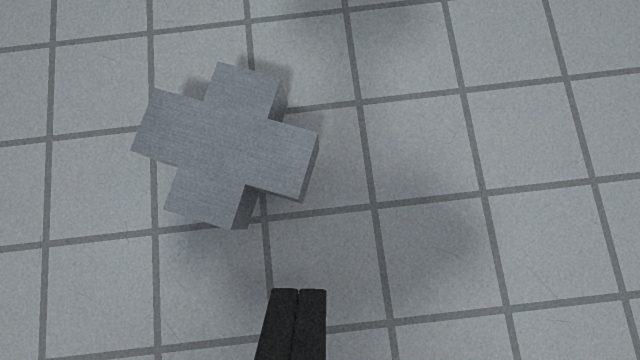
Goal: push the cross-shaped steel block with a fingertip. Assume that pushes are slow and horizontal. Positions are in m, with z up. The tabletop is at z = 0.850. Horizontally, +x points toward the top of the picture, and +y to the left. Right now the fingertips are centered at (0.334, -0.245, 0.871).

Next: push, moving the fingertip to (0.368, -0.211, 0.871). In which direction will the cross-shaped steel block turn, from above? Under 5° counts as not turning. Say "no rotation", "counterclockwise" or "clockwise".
clockwise
